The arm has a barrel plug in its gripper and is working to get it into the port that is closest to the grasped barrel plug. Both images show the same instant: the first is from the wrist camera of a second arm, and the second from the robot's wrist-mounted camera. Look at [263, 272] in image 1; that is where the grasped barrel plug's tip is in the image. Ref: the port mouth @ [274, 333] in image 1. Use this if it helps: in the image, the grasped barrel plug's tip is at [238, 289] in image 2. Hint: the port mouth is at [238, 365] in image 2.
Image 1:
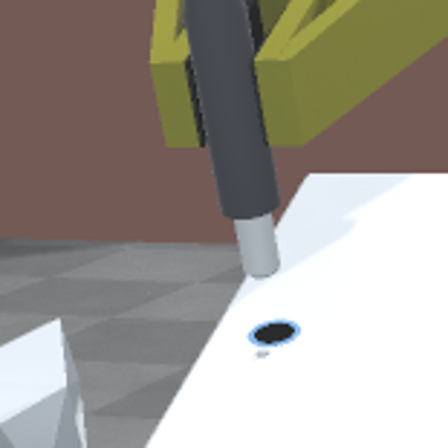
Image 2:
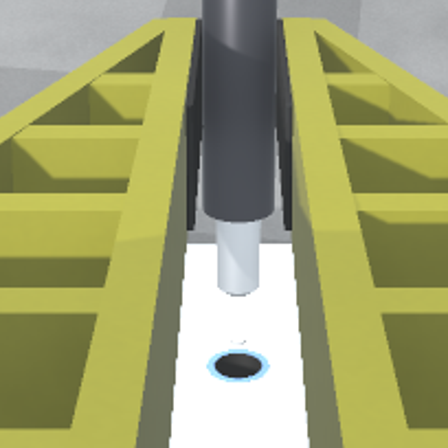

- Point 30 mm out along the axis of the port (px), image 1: [242, 151]
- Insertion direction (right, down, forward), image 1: [0.15, 0.85, 0.50]
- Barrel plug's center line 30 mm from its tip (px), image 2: [239, 59]
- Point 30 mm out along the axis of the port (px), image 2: [238, 142]
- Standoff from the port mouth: 10.5 mm
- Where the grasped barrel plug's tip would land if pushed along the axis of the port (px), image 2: [238, 364]
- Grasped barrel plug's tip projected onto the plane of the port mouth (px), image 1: [273, 334]
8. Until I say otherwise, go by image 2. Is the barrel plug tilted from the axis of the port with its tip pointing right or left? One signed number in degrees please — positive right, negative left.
-0.3
